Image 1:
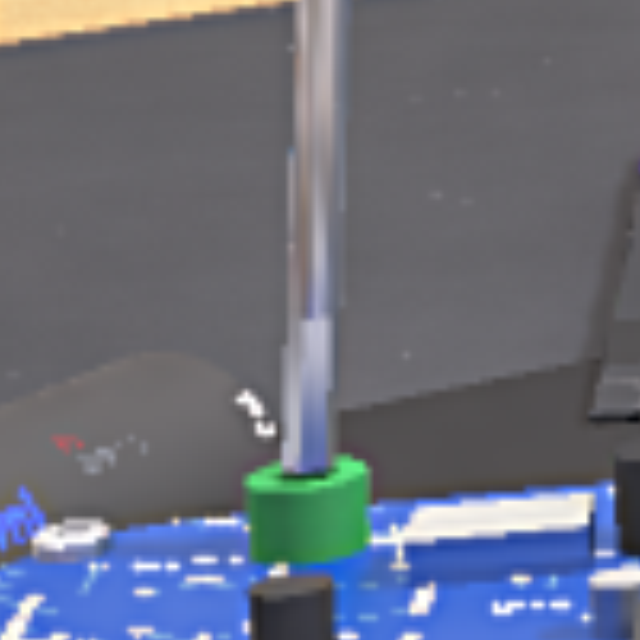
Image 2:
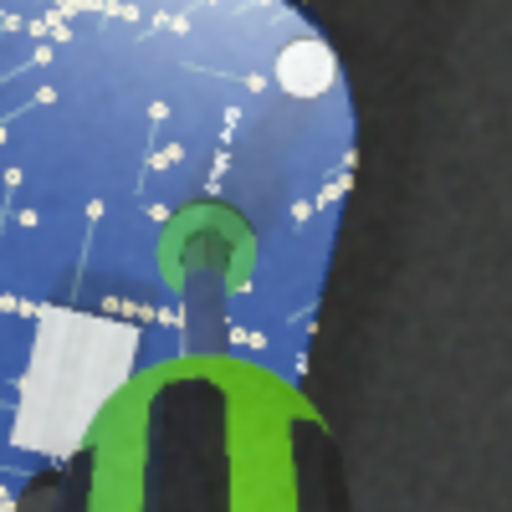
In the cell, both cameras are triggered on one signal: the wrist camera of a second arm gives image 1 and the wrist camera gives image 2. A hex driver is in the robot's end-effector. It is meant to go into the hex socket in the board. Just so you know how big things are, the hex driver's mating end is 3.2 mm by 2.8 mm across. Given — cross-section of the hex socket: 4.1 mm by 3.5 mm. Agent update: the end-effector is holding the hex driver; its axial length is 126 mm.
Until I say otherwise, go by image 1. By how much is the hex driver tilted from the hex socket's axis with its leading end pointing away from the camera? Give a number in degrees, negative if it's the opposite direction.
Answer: -2
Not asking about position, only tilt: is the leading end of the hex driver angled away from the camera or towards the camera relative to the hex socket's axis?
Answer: Towards
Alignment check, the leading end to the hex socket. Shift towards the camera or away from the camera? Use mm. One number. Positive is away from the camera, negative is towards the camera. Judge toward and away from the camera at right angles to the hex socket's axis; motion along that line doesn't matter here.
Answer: 0
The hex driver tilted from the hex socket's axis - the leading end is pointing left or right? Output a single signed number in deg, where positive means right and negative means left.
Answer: -5
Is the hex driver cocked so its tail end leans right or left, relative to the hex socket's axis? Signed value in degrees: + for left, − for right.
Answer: -5
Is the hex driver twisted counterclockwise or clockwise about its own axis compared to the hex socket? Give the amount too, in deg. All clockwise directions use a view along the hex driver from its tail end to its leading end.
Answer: Unclear from this view: probably between 7° counterclockwise and 36° counterclockwise. A closer look or another angle would help.
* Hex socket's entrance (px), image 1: (306, 474)
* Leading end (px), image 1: (308, 470)
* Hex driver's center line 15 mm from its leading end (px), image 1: (316, 235)
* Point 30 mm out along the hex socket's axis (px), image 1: (279, 8)
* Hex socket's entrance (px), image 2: (206, 254)
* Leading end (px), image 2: (204, 256)
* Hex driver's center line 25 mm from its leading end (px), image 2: (205, 347)
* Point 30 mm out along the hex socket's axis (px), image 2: (196, 324)
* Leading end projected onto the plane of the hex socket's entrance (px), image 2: (204, 256)
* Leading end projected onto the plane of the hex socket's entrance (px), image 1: (308, 474)
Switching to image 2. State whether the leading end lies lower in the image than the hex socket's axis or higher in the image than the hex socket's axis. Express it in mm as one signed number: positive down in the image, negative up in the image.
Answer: 0
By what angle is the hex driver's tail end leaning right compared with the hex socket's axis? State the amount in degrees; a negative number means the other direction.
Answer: 1
